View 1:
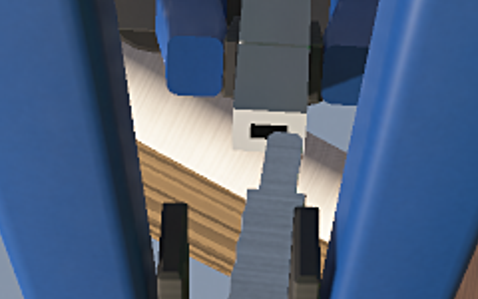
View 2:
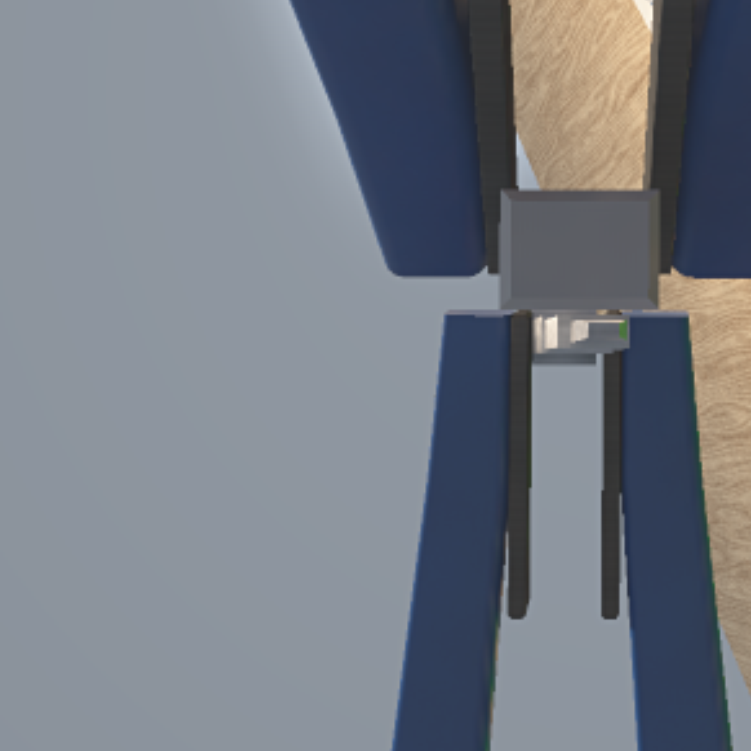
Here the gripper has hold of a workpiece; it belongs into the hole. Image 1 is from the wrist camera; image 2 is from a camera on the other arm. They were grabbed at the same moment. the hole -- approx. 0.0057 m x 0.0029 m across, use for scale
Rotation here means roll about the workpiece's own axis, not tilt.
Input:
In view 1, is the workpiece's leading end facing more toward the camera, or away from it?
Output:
away

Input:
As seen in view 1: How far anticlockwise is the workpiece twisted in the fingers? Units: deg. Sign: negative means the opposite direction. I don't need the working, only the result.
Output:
0
